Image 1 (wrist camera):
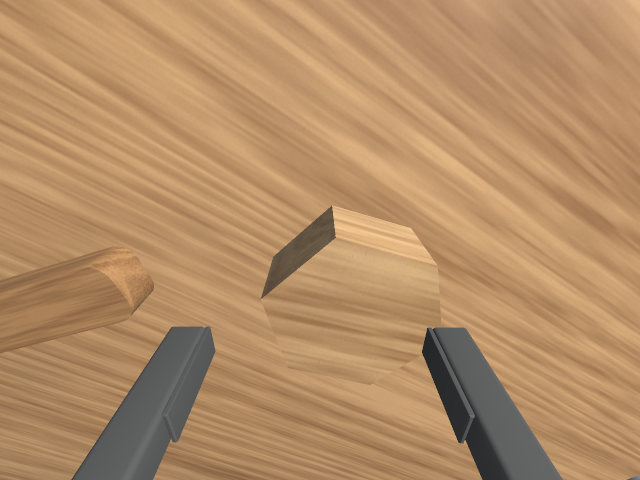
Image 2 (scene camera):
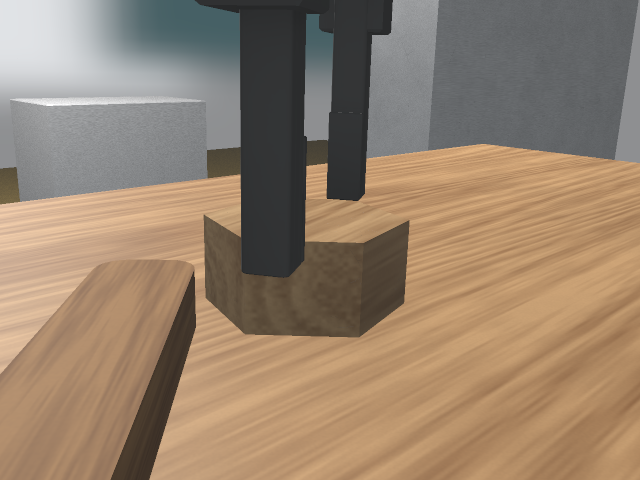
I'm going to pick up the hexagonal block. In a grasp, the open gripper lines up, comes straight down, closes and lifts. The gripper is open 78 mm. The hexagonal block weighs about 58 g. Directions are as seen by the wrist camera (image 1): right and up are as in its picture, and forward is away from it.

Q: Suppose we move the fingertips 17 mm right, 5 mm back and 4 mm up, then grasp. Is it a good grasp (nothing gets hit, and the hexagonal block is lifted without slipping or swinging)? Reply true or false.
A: false

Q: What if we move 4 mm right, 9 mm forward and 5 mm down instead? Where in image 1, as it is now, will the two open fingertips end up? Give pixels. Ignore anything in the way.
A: (231, 343) and (424, 344)
